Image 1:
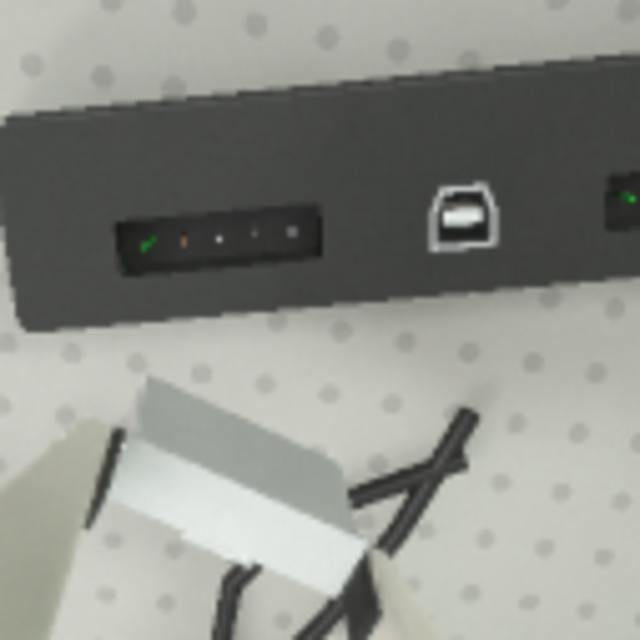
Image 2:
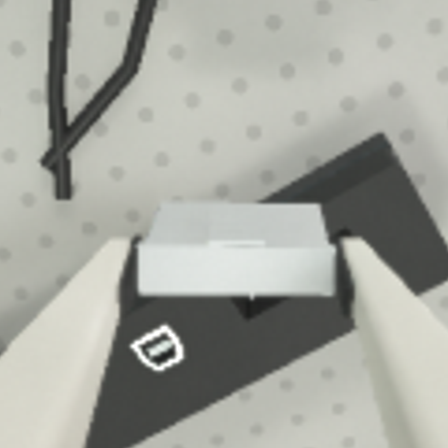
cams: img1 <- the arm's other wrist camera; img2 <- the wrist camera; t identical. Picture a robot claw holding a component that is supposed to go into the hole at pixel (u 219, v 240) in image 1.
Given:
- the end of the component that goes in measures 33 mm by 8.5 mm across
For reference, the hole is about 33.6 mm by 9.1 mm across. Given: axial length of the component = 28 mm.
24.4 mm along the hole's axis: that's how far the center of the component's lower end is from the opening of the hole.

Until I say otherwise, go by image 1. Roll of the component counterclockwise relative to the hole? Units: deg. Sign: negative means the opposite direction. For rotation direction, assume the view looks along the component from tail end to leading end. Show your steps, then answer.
Across its leading end, its midline runs from (134, 397) to (329, 486)
Matched to the hole, that would run from (126, 452) to (342, 432)
So it's rolled about 32° clockwise
=> -32

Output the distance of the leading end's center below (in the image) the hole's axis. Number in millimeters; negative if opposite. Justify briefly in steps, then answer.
Leading end at (233, 442), hole at (219, 240)
Gap along the axis ≈ 24.4 mm
Pushed straight in, it lands at (233, 397)
Its miss has a component of 156.3 px toward the bottom of the picture
Scale that way ≈ 5.93 px/mm
Offset = 156.3 / 5.93 = 26.4 mm
=> 26.4

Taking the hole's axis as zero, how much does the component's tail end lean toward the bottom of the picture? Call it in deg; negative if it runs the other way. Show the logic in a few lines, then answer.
Leading end at (233, 442)
20 mm back along its center line: (235, 494)
If it were straight, that would be at (234, 489)
The difference has a component of 4.7 px toward the bottom of the picture
At about 6.86 px/mm, that's 4.7 / 6.86 = 0.7 mm
Its tail end leans asin(0.7 / 20) = 2° that way, so its leading end points toward the top of the picture
=> 2
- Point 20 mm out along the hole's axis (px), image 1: (217, 262)
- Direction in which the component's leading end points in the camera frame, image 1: [-0.01, -0.42, 0.91]
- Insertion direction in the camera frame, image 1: [0.00, -0.39, 0.92]
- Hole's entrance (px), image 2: (295, 275)
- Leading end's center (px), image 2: (239, 221)
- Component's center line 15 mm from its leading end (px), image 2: (237, 246)
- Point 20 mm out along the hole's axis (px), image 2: (301, 310)
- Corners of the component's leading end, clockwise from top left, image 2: (158, 201), (319, 202), (318, 241), (160, 240)
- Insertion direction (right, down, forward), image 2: [0.00, -0.39, 0.92]
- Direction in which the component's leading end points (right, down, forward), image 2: [0.02, -0.36, 0.93]
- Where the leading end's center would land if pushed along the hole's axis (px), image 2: (238, 186)
